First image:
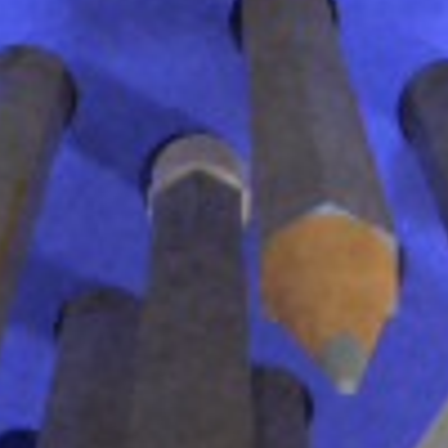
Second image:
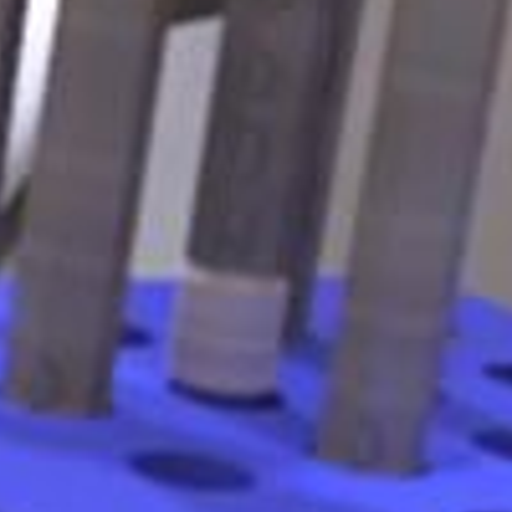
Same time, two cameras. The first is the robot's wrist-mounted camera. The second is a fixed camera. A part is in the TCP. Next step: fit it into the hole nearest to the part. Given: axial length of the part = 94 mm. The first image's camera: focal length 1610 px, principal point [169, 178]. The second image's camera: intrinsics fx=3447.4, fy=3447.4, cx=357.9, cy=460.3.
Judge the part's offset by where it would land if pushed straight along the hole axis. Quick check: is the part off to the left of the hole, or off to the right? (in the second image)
It's off to the left.
